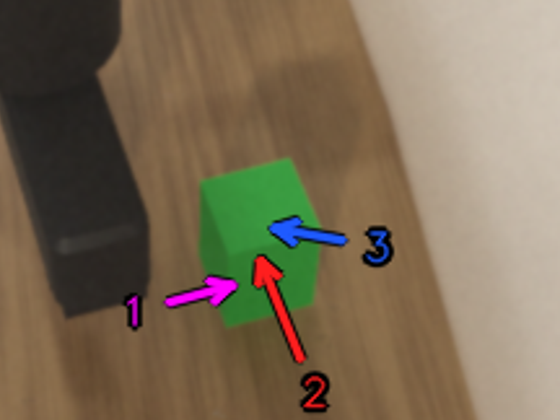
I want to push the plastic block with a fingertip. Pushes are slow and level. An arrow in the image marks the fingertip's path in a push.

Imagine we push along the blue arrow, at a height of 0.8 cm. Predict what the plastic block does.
It slides, and turns counterclockwise by about 20° (seen from above).

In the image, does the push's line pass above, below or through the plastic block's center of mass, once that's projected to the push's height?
Above it

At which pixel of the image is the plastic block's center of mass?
(257, 244)

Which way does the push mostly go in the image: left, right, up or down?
left
